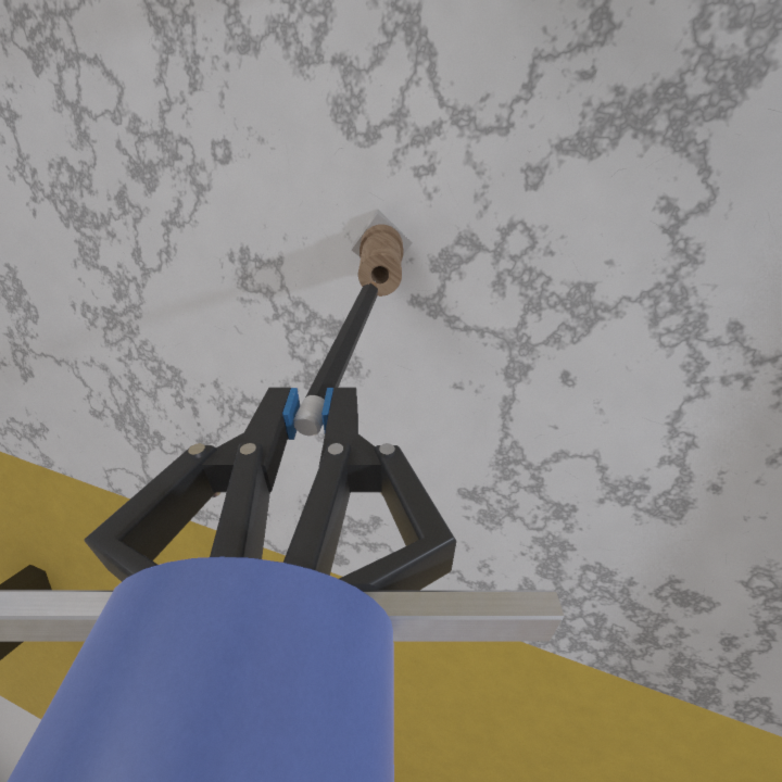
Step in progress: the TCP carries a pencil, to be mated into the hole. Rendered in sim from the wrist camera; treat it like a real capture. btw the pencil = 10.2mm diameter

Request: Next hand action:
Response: Tilt the pencil's rear end 9 degrees right and 2 degrees closer to the camera, pivoting on its leading end. Move the pencil 3 mm right and 2 mm closer to the camera. Then slide it straight in.
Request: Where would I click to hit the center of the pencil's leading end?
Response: (374, 281)
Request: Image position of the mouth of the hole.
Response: (380, 275)
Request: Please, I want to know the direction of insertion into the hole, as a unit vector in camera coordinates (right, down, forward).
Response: [0.00, -0.60, 0.80]
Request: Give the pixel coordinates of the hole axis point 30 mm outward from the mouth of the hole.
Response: (378, 296)
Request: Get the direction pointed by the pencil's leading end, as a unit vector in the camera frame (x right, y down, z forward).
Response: [0.16, -0.62, 0.77]
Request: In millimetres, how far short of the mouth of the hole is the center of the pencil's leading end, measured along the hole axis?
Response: 5 mm
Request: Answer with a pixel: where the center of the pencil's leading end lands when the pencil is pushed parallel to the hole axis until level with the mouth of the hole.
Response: (375, 278)
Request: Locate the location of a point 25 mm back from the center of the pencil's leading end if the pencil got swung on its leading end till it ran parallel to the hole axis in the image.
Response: (373, 298)
